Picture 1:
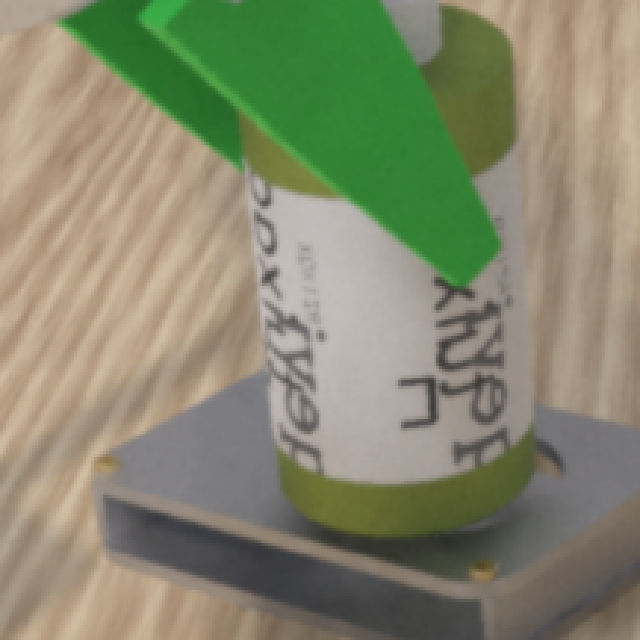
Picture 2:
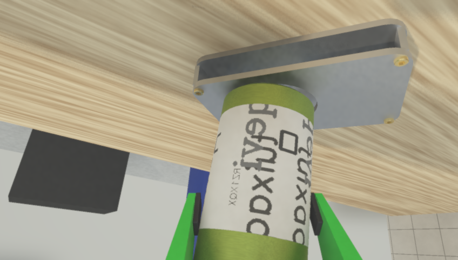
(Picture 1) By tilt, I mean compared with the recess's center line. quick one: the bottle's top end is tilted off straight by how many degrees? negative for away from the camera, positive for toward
+5°
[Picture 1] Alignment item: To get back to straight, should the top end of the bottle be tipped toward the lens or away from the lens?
The top end should be tipped 5° away from the lens.
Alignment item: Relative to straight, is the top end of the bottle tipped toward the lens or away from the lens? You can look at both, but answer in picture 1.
The top end is tipped 5° toward the lens.
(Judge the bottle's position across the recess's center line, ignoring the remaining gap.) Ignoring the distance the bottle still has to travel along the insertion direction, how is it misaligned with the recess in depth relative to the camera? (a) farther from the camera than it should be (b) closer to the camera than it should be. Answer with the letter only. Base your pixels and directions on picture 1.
b
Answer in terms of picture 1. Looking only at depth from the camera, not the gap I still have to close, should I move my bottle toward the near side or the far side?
Toward the far side.
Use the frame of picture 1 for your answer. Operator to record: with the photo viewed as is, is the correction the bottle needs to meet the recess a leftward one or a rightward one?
Rightward
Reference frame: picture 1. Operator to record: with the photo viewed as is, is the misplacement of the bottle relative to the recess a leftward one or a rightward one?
Leftward
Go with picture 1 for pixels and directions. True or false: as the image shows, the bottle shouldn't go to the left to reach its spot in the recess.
True
